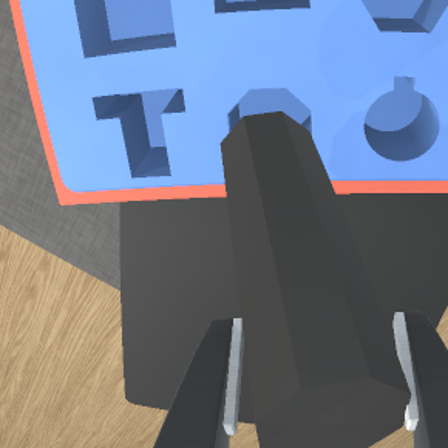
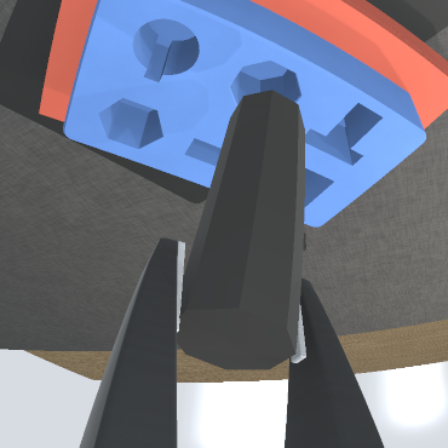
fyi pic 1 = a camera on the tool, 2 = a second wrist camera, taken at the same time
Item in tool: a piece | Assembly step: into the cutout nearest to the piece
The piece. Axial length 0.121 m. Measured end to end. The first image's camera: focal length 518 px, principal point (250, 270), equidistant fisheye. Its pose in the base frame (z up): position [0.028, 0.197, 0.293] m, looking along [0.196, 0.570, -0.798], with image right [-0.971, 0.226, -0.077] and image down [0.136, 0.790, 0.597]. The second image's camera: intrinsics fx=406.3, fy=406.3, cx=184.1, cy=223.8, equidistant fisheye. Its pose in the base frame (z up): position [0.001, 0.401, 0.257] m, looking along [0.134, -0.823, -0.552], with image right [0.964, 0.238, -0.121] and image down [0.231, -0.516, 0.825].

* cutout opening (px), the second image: (265, 91)
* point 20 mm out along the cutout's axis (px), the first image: (268, 145)

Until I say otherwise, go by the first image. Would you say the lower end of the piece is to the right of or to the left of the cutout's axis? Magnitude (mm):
left, 1 mm
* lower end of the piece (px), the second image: (267, 123)
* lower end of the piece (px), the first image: (266, 152)

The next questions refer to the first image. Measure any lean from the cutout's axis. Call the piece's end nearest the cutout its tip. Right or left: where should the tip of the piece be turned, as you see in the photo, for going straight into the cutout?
right

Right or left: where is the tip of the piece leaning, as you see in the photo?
left

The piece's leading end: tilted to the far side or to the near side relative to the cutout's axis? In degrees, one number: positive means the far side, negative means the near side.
-5

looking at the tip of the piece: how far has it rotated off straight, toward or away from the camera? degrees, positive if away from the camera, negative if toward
-5°

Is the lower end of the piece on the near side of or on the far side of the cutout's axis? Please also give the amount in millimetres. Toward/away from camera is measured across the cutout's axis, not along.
0 mm

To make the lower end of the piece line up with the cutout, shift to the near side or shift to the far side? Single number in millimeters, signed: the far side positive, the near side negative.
0
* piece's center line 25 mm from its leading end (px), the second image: (263, 151)
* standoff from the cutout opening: 27 mm
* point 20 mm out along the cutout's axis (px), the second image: (266, 114)
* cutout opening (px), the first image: (270, 128)
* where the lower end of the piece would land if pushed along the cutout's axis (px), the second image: (266, 91)
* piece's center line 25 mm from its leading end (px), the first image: (275, 187)
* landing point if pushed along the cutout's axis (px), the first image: (269, 128)
